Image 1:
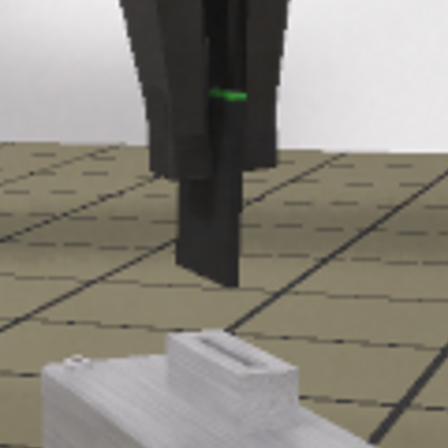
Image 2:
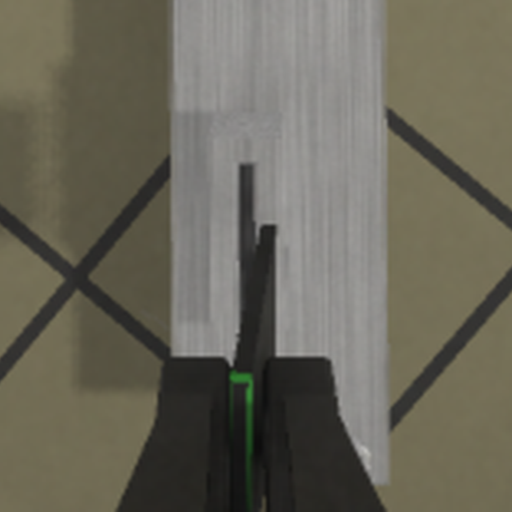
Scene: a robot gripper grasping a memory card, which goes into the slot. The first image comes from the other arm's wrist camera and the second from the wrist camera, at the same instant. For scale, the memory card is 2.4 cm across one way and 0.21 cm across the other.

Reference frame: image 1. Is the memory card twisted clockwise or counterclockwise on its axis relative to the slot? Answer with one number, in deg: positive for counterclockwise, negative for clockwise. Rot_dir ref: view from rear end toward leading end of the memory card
-1

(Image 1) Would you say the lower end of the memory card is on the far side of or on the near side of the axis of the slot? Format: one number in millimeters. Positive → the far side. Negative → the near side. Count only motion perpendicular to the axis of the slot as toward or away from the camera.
0
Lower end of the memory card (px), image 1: (205, 276)
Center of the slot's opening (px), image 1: (229, 351)
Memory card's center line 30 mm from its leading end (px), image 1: (212, 100)
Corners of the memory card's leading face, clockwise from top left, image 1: (175, 265), (186, 265), (238, 288), (226, 288)
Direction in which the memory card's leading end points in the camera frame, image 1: [-0.02, 0.98, 0.20]
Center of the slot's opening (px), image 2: (246, 249)
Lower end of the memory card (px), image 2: (268, 313)
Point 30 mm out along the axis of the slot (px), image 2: (228, 381)
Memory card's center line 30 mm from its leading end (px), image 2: (241, 481)
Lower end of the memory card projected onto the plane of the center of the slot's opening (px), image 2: (272, 262)
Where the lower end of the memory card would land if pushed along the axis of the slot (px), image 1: (205, 350)

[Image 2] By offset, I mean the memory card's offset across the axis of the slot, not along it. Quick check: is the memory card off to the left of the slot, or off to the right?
It's off to the right.
